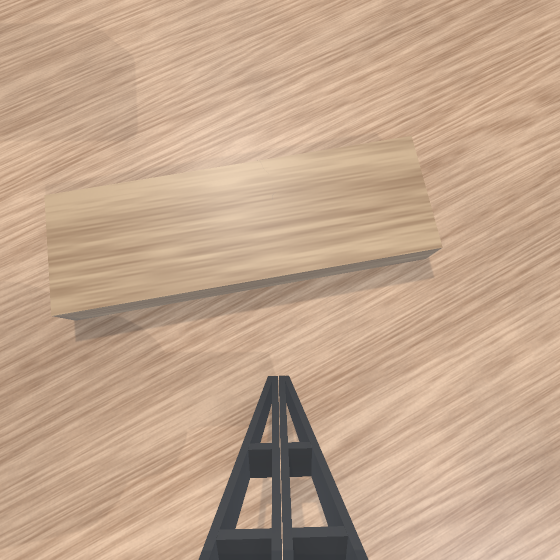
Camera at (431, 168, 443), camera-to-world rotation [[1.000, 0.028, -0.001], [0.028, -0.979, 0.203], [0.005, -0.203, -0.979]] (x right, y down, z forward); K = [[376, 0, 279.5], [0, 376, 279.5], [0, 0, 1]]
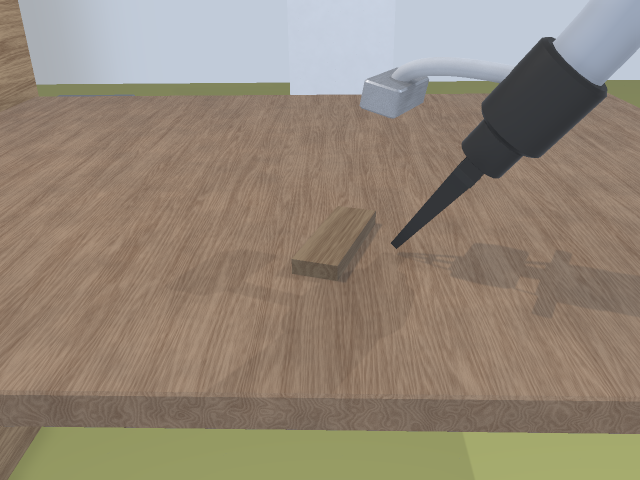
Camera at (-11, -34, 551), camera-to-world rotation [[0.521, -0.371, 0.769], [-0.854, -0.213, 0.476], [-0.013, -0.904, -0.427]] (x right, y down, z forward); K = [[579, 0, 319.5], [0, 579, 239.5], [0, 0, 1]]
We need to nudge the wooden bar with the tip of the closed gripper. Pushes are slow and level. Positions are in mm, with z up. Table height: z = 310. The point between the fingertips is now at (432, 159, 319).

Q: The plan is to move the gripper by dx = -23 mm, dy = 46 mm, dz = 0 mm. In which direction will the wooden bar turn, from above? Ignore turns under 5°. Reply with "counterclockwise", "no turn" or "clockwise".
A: clockwise

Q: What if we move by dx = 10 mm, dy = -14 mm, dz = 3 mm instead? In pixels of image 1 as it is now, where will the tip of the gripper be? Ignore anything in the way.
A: (311, 434)

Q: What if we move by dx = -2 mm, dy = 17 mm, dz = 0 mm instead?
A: (272, 332)

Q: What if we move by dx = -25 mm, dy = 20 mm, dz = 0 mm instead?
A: (203, 319)
